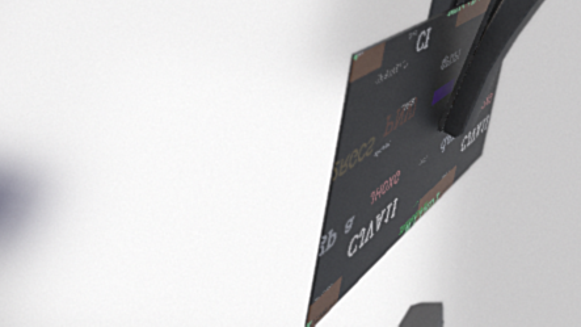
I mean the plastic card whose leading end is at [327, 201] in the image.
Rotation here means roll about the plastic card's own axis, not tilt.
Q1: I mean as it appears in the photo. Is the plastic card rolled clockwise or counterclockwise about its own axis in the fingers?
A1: counterclockwise
